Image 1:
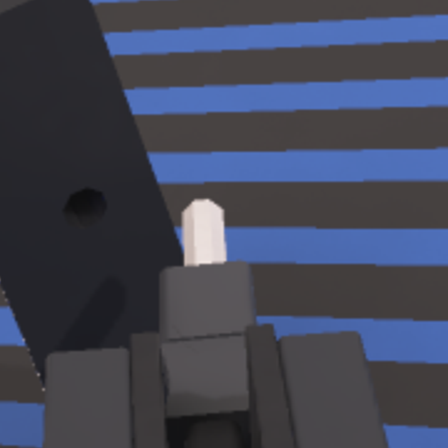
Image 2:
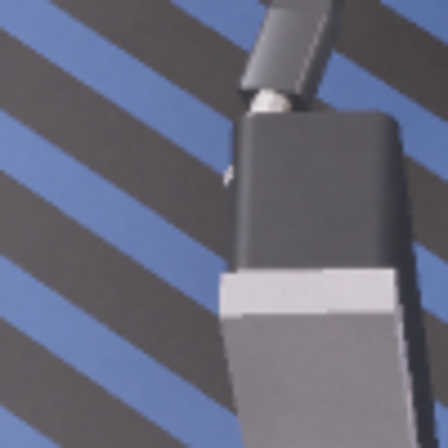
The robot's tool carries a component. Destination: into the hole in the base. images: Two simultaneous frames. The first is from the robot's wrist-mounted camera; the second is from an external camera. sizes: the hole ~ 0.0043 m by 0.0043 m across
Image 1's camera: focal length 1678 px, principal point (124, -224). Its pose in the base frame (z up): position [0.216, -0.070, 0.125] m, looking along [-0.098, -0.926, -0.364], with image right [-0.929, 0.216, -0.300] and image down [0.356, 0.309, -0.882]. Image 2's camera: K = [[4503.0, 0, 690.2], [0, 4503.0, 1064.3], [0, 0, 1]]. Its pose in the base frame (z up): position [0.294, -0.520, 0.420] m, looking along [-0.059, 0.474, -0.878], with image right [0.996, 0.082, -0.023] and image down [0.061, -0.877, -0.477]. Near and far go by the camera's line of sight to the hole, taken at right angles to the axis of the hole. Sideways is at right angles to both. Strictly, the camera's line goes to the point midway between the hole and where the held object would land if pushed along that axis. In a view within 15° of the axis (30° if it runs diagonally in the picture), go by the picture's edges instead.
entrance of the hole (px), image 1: (85, 208)
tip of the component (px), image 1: (203, 215)
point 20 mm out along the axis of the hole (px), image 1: (150, 325)
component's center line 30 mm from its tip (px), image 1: (213, 415)
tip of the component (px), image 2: (239, 190)
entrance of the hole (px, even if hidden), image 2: (321, 252)
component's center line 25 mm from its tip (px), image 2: (309, 6)
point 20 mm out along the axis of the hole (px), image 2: (326, 111)
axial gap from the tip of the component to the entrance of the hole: 9.1 mm
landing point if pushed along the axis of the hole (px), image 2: (236, 255)
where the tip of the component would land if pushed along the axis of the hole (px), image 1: (171, 168)

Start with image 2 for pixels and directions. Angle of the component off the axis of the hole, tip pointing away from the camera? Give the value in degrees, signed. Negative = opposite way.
10

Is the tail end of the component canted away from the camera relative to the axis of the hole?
no

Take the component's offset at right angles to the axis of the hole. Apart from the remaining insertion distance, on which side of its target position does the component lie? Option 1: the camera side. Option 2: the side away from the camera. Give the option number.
2

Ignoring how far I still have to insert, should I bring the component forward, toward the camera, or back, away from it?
I should bring it forward.

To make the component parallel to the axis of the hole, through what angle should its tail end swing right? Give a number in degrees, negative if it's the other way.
-16

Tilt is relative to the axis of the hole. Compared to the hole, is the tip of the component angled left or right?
Left.

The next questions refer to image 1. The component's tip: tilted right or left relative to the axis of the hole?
right
